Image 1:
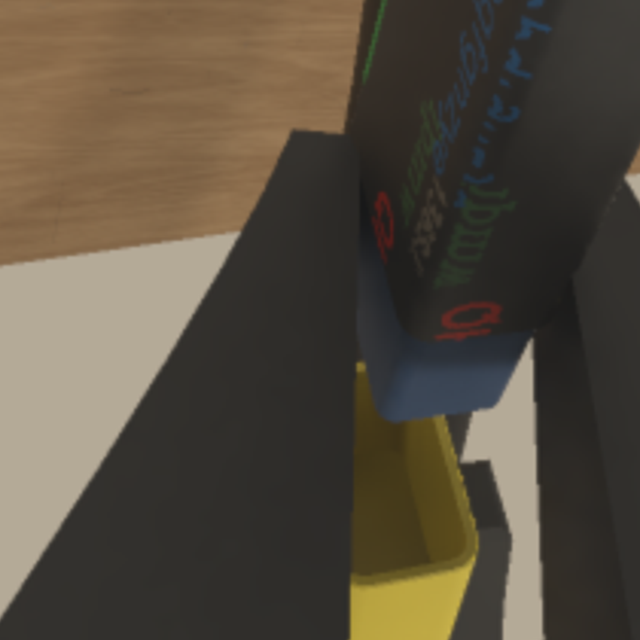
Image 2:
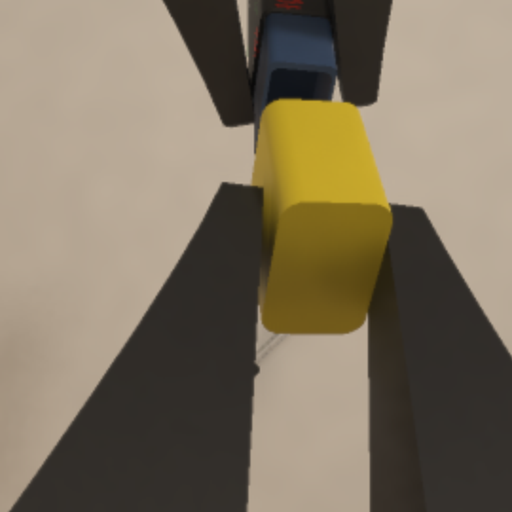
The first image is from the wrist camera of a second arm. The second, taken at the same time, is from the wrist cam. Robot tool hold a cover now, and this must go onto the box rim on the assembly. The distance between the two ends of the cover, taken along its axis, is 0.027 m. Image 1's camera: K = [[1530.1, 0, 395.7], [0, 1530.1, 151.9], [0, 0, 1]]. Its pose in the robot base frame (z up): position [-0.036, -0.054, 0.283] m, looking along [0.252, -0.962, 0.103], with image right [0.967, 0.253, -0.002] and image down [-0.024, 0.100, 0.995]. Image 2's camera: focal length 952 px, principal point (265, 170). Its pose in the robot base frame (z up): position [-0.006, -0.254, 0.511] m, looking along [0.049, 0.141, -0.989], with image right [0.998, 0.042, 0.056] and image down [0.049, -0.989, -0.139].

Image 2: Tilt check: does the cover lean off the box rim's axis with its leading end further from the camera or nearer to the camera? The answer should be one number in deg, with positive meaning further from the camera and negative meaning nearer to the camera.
1
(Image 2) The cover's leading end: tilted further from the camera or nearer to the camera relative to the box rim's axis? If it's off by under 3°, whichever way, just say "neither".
neither
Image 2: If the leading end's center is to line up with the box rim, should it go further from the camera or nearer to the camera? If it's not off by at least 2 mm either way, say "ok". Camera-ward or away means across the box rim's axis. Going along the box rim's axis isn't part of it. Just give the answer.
further
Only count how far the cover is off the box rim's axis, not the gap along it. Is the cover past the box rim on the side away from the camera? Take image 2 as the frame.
No
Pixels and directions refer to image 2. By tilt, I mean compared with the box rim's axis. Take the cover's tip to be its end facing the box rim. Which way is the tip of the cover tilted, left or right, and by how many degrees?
Left, 5 degrees
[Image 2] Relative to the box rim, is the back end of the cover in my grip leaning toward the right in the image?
Yes
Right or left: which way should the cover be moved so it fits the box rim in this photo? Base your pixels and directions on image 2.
left
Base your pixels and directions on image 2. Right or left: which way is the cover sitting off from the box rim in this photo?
right
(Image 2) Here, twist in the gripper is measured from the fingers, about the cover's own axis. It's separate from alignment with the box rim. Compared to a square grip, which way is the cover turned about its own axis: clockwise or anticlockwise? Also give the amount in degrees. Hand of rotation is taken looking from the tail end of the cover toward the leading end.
0°
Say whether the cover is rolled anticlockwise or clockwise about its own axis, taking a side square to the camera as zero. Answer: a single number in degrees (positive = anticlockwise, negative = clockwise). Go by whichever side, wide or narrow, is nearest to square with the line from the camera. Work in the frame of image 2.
-18
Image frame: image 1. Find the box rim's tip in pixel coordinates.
(415, 311)
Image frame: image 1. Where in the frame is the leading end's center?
(384, 465)
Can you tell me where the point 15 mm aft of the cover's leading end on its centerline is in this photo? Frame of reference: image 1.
(374, 517)
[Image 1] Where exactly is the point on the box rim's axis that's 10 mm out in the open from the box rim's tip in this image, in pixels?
(399, 355)
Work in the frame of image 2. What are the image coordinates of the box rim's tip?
(294, 115)
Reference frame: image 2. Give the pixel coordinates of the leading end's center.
(301, 166)
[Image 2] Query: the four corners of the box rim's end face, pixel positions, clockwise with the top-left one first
(268, 60), (339, 67), (318, 164), (253, 159)
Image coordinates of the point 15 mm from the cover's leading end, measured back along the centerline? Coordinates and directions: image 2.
(313, 220)
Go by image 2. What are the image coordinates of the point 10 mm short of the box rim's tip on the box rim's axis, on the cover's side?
(296, 145)
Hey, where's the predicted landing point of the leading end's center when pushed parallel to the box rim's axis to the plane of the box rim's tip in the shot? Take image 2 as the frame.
(295, 87)
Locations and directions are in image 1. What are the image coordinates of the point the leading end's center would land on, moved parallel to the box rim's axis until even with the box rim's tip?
(423, 368)
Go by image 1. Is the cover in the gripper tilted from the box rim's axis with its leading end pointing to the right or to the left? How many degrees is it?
5° left
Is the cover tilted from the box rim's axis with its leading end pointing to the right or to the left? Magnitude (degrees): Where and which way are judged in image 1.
5° left
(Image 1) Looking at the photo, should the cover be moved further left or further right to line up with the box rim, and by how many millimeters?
Further left, 3.0 mm
